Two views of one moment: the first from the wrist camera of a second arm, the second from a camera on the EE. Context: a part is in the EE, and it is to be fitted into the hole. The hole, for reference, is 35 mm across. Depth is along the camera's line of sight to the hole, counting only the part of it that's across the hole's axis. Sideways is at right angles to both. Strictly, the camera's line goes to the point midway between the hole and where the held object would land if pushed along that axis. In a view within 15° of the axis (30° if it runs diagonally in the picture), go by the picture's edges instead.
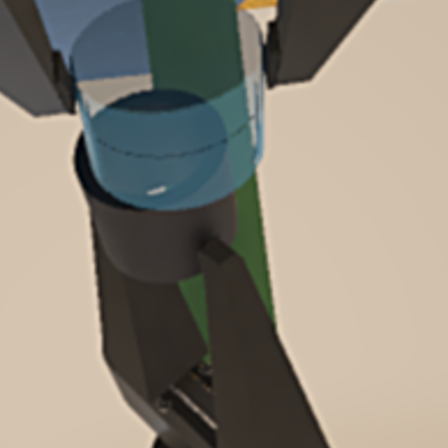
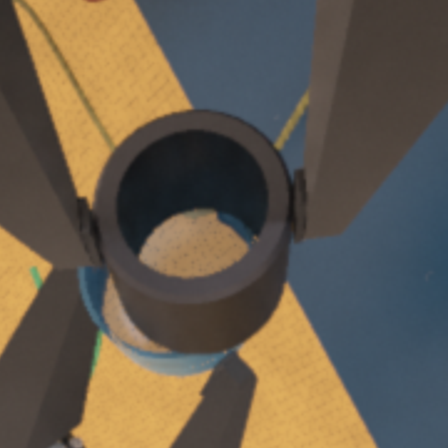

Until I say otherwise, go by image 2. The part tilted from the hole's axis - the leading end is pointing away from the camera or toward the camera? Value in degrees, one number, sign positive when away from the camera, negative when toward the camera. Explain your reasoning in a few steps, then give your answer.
If it were straight, the part would be seen about 16° from end-on
It's seen about 23° from end-on
Its tail end leans 23 - 16 = 7° away from the camera, so its leading end points toward the camera
Final answer: -7
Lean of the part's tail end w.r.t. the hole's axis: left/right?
Right
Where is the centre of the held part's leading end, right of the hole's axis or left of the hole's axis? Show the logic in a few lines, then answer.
Leading end at x=200, y=271, hole at x=167, y=267
Gap along the axis ≈ 2.5 mm
Pushed straight in, it lands at x=201, y=275
Its miss has a component of 28.8 px right
Scale that way ≈ 4.93 px/mm
Offset = 28.8 / 4.93 = 5.8 mm
Final answer: Right
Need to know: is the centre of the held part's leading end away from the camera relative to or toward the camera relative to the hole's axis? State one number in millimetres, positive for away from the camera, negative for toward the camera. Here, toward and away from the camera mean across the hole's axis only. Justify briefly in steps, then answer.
Image 2: leading end at x=200, y=271, hole at x=167, y=267
Image 1: leading end at x=148, y=147, hole at x=176, y=146
Let g be the gap along the axis, d the offset away from image 2's camera, and s the offset to the right in image 2
s ≈ 5.8 mm
In image 2 it looks -3.8 mm out along the axis: 0.29 g + 0.96 d - 0.05 s = -3.8
In image 1 it looks -0.7 mm out along the axis: 0.76 g - 0.21 d - 0.62 s = -0.7
Solving: g = 2.6 mm, d = -4.4 mm
Final answer: -4.4
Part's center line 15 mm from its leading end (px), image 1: x=160, y=190
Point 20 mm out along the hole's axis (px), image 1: x=184, y=213
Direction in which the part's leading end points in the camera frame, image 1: [-0.19, -0.44, -0.88]
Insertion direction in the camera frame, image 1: [-0.13, -0.55, -0.82]
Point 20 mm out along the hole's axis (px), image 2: x=153, y=237
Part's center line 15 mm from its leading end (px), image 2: x=196, y=239
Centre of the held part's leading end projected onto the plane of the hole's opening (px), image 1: x=147, y=138
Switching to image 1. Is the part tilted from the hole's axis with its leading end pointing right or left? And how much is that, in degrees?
4 degrees left
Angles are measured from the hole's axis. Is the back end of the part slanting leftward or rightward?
It slants rightward.
